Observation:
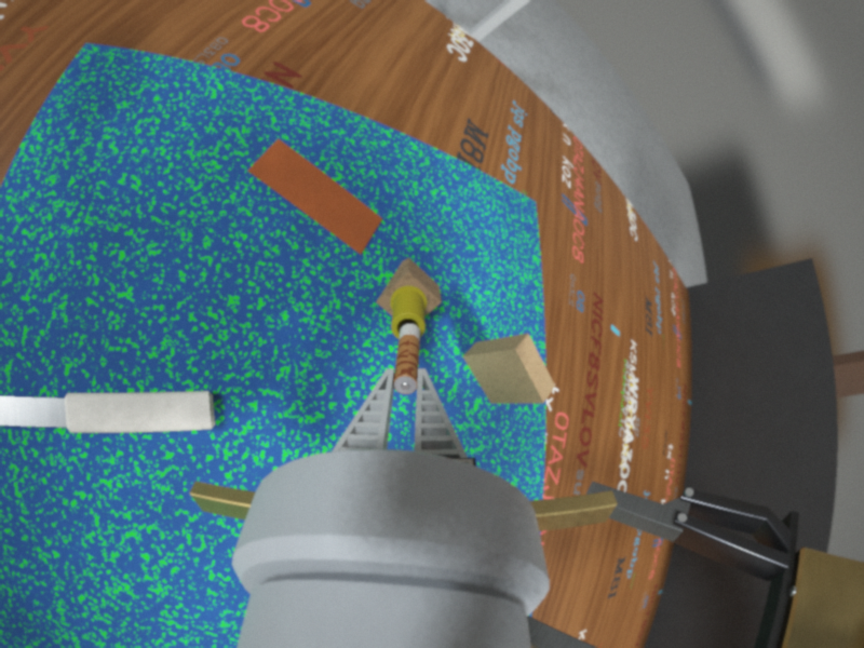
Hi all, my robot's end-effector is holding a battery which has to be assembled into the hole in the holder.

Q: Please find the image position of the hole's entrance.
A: (408, 328)
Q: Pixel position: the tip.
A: (410, 332)
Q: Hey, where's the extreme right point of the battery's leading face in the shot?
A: (419, 332)
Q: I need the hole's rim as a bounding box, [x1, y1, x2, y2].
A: [396, 318, 419, 337]
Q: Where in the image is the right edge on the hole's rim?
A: (419, 328)
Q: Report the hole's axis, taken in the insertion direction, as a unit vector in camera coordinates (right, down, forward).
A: [-0.04, -0.51, 0.86]
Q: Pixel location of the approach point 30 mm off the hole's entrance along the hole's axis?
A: (407, 361)
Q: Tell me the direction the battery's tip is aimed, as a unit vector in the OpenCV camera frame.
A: [0.00, -0.49, 0.87]
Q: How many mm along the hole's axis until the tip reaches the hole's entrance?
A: 6.1 mm
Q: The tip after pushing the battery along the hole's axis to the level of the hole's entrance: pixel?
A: (410, 326)
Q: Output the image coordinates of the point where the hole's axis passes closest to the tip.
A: (407, 334)
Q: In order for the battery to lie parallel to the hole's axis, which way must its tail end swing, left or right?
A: Right
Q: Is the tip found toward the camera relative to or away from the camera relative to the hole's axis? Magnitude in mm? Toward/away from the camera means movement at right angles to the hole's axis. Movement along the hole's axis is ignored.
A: Toward, 1.2 mm
